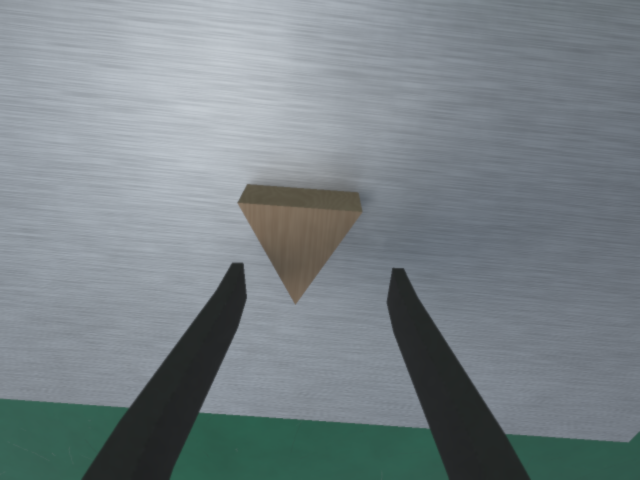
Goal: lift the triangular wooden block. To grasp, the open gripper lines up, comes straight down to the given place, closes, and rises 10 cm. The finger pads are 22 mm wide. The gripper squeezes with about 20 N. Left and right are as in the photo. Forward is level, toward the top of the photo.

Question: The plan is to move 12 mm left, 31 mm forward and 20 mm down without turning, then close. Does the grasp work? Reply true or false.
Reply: true

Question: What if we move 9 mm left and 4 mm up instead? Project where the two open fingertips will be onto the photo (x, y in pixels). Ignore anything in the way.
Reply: (225, 285) and (371, 290)

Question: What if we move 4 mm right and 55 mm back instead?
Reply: (262, 358) and (385, 362)

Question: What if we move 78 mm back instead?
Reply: (259, 384) and (375, 388)

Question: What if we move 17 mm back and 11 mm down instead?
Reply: (253, 293) and (382, 298)

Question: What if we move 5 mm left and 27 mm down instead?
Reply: (245, 250) and (372, 255)
